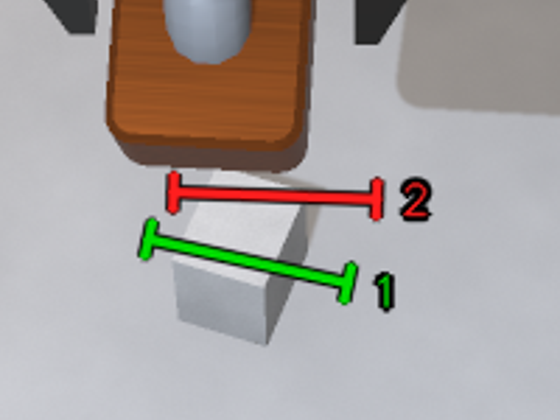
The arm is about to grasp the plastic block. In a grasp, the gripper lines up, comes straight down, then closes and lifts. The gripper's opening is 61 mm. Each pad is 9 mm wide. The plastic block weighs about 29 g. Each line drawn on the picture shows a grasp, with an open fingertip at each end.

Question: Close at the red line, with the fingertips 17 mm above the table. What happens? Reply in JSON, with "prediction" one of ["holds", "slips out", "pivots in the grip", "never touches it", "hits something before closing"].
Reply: {"prediction": "slips out"}
